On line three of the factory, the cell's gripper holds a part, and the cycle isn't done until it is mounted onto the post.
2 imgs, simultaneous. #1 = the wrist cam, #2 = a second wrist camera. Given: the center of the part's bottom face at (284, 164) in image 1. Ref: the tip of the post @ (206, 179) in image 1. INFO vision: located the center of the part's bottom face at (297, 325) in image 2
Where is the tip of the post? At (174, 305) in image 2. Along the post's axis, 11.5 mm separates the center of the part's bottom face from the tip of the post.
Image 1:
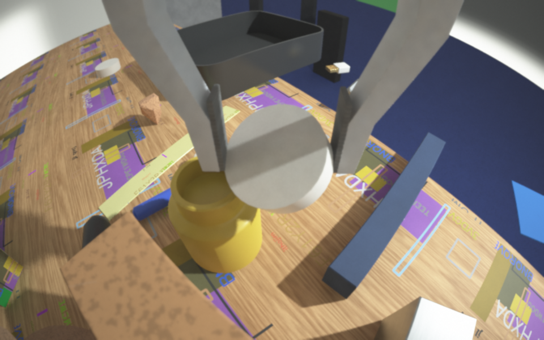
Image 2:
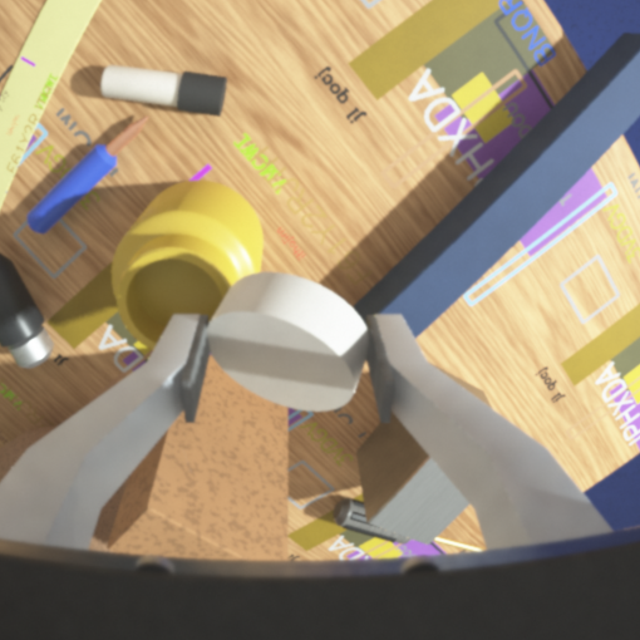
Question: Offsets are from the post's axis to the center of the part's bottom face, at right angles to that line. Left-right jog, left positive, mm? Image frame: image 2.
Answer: 35.5 mm
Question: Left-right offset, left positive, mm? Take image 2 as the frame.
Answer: -35.5 mm
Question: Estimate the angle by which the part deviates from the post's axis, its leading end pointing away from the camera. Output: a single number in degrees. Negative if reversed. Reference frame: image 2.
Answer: -29.7
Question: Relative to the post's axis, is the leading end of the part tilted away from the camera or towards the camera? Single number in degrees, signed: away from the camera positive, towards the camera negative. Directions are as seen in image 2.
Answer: -29.7
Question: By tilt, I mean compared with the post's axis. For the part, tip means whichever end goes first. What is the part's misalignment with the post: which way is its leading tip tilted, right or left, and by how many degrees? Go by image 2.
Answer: Right, 15.9 degrees
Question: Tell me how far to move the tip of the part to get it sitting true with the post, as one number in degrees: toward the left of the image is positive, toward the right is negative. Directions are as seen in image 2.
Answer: 15.9°
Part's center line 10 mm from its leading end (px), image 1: (275, 156)
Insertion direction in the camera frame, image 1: [-0.01, 0.69, 0.73]
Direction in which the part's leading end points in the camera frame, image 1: [0.36, 0.28, 0.89]
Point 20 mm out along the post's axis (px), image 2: (161, 337)
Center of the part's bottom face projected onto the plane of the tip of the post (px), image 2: (296, 307)
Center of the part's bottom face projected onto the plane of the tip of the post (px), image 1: (283, 182)
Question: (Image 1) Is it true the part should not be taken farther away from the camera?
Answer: No
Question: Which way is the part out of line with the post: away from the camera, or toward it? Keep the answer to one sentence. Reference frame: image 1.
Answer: It is out of line toward the camera.
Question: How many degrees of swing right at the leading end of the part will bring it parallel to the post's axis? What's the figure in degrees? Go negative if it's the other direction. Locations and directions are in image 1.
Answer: -26.0
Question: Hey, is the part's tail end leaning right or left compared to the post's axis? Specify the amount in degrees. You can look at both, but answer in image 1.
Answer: Left, 26.0°
